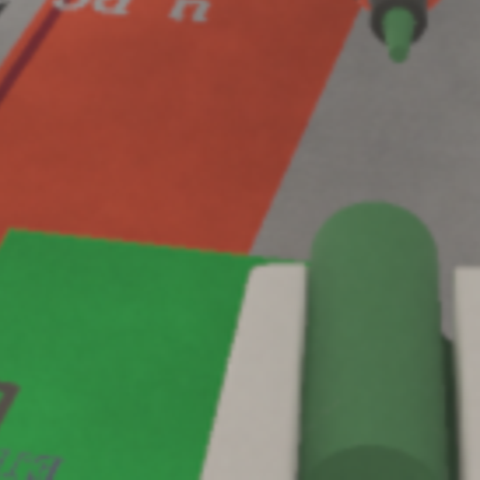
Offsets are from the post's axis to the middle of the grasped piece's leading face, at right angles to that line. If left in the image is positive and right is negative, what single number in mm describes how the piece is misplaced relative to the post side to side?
+2 mm
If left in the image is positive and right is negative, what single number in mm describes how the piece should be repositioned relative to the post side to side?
-2 mm
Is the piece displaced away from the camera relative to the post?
Yes
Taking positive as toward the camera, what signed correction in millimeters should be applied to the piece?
+2 mm
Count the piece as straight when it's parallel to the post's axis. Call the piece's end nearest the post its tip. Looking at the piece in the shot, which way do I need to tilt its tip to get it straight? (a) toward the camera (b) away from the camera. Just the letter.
a
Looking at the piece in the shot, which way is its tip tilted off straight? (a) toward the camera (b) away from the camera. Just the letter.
b
